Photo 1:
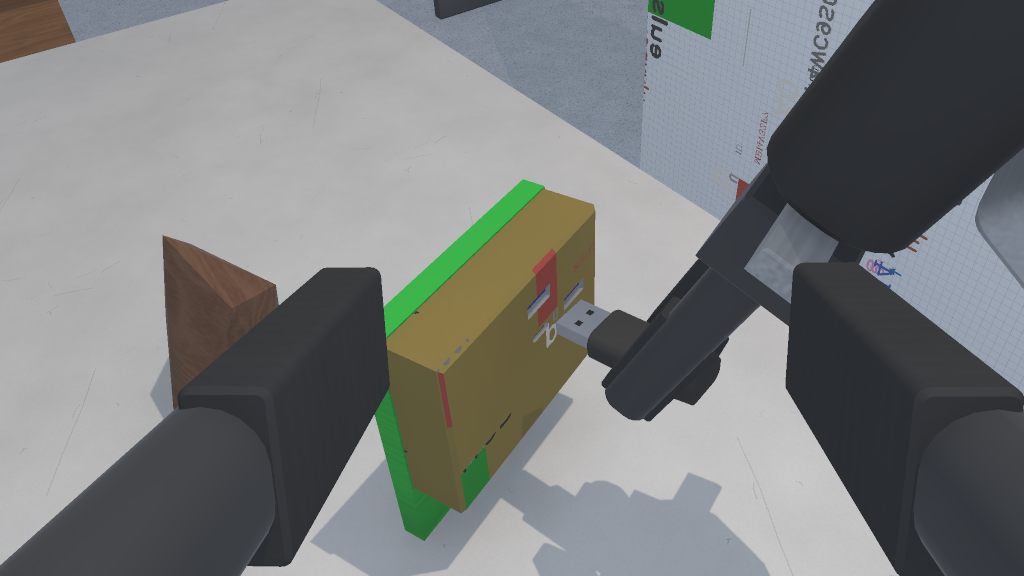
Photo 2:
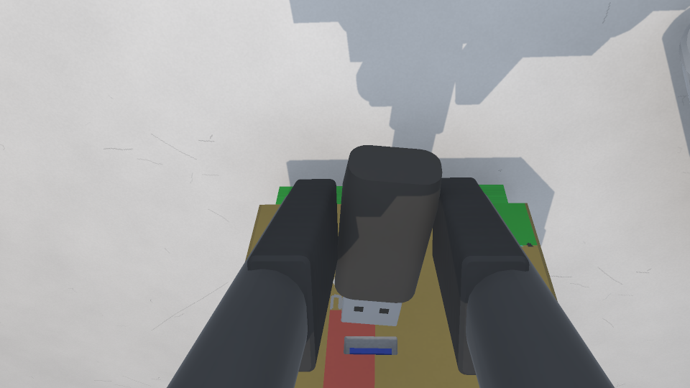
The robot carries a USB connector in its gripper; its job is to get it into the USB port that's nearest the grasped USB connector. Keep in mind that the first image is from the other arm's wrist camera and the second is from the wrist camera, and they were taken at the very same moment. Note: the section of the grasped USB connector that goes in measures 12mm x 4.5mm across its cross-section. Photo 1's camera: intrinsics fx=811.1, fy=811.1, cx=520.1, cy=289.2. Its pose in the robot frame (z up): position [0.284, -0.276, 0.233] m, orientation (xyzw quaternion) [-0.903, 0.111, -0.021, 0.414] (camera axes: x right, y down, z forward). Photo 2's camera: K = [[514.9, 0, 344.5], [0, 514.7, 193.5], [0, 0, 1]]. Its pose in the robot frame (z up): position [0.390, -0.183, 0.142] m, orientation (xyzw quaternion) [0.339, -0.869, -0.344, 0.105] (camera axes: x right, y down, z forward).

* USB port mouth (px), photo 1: (539, 301)
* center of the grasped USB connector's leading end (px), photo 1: (568, 316)
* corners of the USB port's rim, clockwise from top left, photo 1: (549, 283), (550, 295), (528, 320), (527, 308)
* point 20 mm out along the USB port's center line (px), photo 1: (600, 325)
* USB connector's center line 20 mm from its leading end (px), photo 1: (627, 344)
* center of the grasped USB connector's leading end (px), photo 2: (368, 315)
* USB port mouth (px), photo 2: (370, 345)
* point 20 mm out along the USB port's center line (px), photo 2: (368, 291)
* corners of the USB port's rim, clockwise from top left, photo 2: (344, 336), (397, 336), (397, 355), (343, 354)
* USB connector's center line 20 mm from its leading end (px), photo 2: (378, 258)
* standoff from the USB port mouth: 9.6 mm
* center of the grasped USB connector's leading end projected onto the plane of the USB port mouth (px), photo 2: (370, 340)
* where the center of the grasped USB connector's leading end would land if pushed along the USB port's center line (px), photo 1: (539, 304)
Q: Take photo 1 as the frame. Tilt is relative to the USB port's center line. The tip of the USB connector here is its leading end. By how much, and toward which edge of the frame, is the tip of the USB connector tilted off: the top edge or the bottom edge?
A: 4° toward the top edge
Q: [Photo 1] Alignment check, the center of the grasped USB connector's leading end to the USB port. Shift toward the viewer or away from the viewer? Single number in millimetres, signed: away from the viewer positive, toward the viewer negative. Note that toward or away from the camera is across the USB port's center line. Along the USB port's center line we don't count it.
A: -1.1
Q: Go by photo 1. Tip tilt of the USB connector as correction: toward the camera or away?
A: As correction, the tip should be tilted 6° toward the camera.
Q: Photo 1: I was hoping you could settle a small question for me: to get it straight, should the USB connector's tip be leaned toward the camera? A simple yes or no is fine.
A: Yes
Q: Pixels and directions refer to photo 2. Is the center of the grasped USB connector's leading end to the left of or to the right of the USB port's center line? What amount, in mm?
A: 0.1 mm left
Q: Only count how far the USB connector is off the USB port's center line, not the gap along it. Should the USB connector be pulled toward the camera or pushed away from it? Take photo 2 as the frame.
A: pulled
